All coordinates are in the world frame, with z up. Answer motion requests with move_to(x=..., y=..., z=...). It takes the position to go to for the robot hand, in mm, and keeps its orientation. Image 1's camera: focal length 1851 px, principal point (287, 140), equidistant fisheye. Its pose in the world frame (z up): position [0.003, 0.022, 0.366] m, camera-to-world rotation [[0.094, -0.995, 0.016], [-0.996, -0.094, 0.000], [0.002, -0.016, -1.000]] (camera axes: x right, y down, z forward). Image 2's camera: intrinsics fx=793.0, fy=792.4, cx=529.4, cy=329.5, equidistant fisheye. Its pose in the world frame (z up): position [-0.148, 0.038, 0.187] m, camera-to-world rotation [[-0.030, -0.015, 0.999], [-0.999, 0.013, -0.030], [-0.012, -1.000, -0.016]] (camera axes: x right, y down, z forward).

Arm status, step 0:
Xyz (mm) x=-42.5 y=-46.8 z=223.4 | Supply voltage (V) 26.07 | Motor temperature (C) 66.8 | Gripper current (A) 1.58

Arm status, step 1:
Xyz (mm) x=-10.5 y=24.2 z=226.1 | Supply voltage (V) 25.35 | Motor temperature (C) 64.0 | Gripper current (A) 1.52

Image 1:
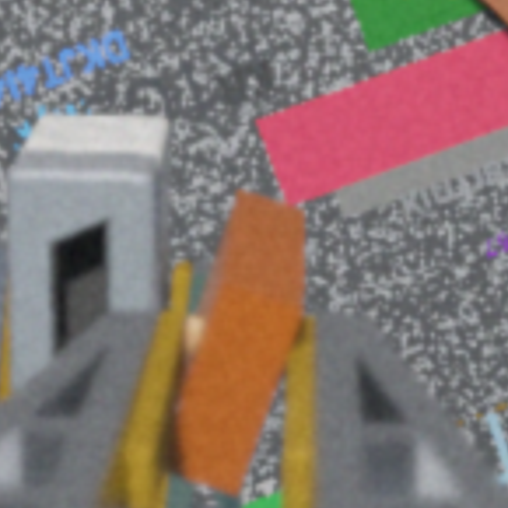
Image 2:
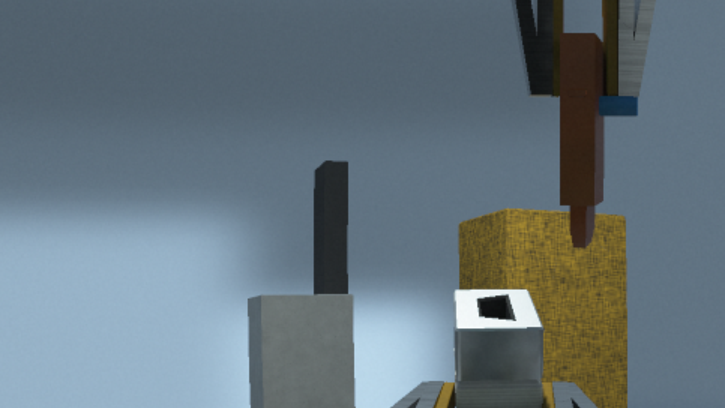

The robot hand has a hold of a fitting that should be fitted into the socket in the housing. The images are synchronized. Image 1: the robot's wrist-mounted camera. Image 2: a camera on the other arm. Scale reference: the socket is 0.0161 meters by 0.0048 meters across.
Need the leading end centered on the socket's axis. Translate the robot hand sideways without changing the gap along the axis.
move_to(x=-19.7, y=39.9, z=223.8)

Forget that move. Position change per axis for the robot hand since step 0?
x=32.0 y=71.0 z=2.7

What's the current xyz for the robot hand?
x=-10.5 y=24.2 z=226.1
